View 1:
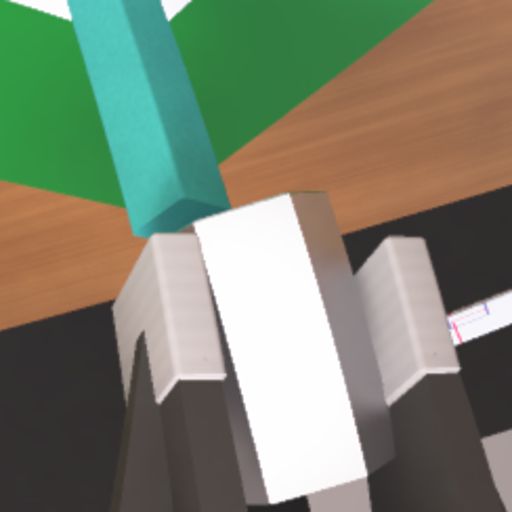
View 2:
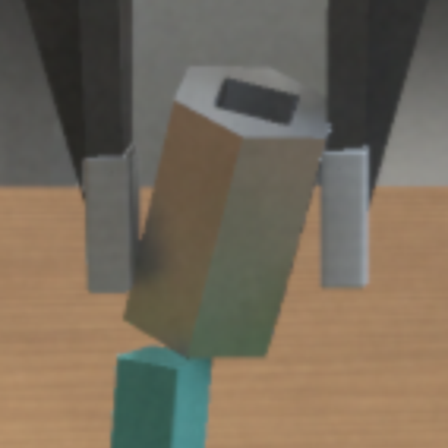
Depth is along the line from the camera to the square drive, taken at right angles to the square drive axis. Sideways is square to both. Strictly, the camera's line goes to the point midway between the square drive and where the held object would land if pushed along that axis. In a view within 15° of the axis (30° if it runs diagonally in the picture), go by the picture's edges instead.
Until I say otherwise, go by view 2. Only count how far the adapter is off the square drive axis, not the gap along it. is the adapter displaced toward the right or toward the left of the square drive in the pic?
toward the right
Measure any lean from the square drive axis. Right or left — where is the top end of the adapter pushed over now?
It is pushed over to the right.
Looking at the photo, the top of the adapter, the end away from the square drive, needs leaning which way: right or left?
left
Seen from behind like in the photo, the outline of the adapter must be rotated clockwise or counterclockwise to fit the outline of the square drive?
clockwise
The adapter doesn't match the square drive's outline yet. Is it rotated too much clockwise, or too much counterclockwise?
It's rotated too much counterclockwise.
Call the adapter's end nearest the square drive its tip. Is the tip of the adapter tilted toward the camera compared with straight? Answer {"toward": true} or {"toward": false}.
{"toward": false}
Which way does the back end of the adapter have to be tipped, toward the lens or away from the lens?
Away from the lens
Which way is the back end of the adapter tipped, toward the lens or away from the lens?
Toward the lens
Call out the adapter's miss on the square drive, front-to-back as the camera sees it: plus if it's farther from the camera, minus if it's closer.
+7 mm
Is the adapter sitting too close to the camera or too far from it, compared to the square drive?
Too far
